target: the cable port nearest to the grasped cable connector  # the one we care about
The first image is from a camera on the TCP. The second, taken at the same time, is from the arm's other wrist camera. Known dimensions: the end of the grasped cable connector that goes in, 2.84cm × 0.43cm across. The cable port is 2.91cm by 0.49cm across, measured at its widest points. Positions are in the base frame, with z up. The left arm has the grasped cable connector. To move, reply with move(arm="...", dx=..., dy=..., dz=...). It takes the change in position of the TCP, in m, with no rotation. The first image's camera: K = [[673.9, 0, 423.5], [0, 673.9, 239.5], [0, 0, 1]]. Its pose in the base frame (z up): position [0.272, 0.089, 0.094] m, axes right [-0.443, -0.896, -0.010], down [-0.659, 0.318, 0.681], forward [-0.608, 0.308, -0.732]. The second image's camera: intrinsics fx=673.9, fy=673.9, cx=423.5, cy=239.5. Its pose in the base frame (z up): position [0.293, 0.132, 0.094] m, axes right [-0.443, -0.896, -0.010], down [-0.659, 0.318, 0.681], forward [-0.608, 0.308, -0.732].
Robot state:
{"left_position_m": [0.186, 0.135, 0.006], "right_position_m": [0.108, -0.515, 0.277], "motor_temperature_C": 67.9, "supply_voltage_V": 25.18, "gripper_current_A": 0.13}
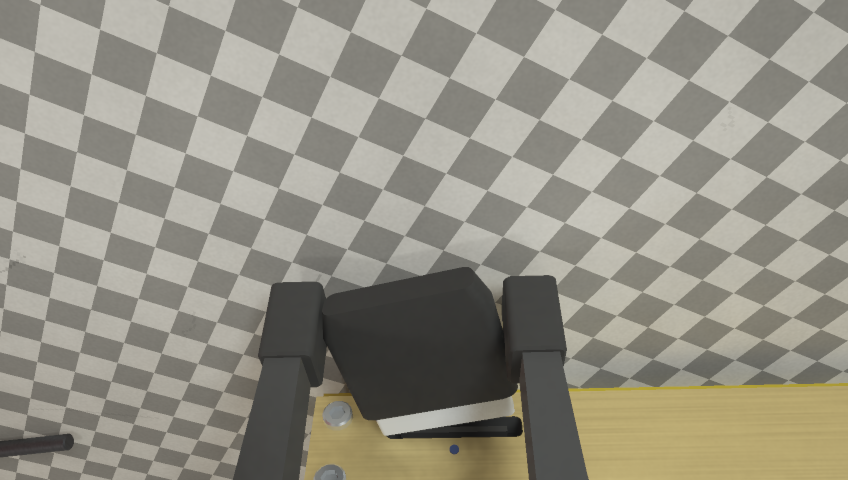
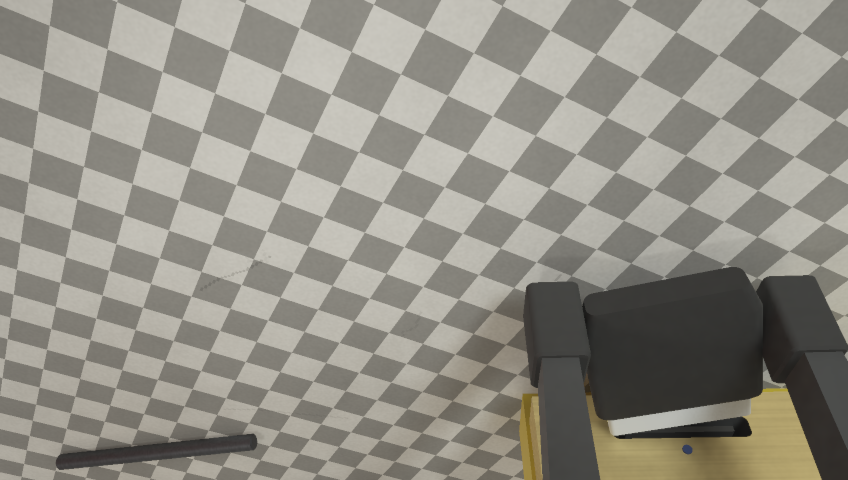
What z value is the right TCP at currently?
0.277 m
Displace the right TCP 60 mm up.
move(arm="right", dx=0.000, dy=0.000, dz=0.060)
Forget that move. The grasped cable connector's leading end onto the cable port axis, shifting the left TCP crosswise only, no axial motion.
move(arm="left", dx=0.000, dy=-0.001, dz=0.000)
